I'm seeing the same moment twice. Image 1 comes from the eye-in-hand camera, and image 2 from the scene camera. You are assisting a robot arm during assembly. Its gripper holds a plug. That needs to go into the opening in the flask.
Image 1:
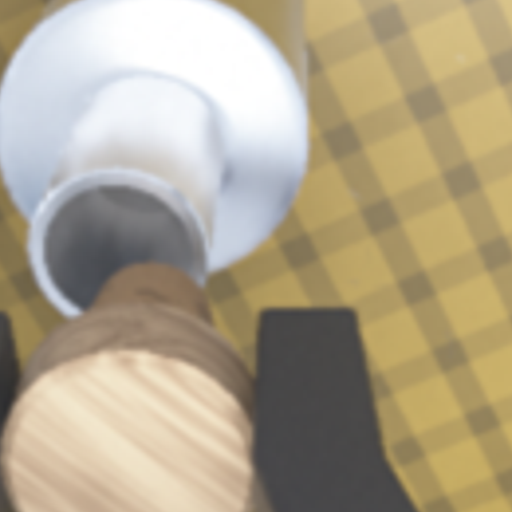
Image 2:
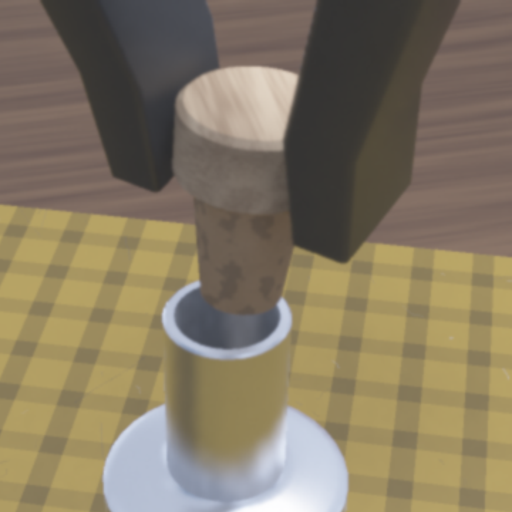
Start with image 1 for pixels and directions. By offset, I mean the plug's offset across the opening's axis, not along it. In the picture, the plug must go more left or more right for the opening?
More left
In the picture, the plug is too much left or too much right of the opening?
Too much right
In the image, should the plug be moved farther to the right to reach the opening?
No
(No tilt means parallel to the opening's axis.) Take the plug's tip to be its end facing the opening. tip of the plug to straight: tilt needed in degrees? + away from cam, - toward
-3.6°
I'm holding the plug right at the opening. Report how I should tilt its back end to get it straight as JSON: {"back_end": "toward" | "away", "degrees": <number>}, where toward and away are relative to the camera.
{"back_end": "away", "degrees": 3.6}
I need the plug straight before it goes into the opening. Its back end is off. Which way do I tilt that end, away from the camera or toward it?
Away from the camera.
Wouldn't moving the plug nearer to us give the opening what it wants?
Yes
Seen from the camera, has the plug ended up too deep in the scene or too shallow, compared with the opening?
Too deep
